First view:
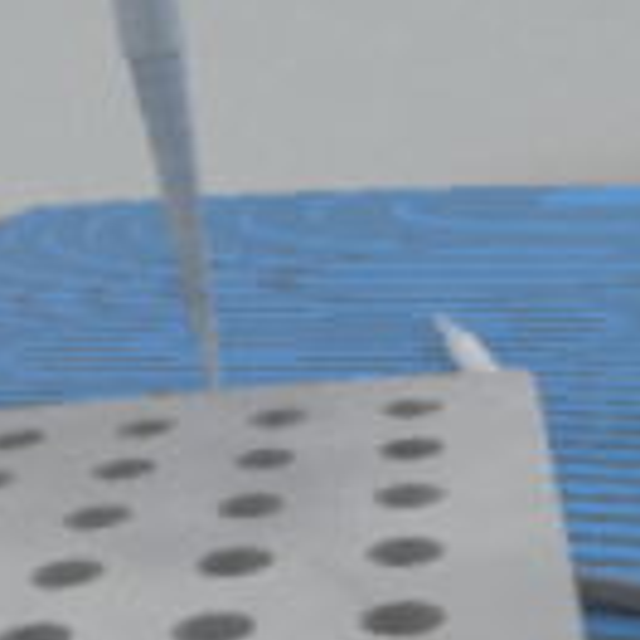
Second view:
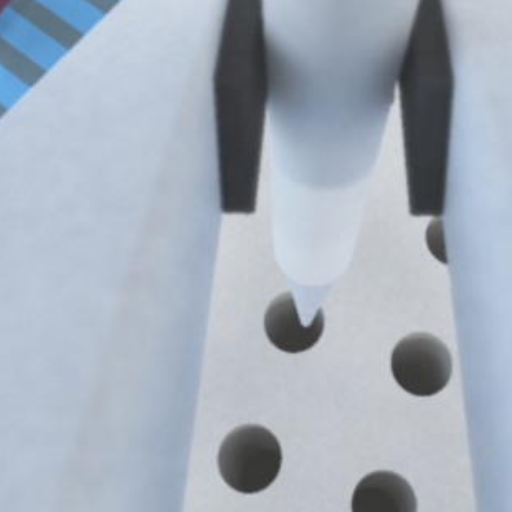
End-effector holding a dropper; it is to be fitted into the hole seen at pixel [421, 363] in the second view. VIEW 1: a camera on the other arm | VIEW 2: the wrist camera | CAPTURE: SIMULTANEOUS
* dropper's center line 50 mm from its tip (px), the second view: [314, 236]
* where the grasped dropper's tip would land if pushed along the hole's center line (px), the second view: [307, 339]
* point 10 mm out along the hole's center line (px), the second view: [427, 352]
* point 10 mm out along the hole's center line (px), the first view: [86, 446]
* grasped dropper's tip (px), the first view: [217, 397]
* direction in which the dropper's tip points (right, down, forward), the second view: [-0.02, 0.44, 0.90]

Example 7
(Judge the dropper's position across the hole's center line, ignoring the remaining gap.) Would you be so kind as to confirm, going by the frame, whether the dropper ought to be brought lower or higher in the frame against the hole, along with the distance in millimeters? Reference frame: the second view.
Lower, 3.7 mm
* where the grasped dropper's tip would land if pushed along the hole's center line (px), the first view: [230, 502]

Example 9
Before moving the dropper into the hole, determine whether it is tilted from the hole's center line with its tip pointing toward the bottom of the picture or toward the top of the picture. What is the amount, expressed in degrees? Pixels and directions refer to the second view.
up, 2°

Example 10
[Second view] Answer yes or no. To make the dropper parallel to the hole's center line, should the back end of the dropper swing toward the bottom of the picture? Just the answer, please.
no
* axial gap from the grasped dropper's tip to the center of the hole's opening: 0.0146 m

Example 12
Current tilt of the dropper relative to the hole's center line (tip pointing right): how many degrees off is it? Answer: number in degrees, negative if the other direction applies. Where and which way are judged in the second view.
-2

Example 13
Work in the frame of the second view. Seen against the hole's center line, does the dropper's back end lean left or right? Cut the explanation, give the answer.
right

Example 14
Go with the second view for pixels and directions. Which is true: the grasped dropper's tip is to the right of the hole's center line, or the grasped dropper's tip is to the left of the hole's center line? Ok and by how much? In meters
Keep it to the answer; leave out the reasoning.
left, 0.0178 m

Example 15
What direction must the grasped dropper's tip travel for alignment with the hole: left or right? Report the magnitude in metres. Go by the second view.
right, 0.0178 m
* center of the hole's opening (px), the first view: [97, 517]
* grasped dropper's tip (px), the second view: [306, 321]
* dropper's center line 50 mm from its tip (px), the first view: [148, 20]

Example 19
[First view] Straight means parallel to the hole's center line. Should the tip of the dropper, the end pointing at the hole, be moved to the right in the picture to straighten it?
No
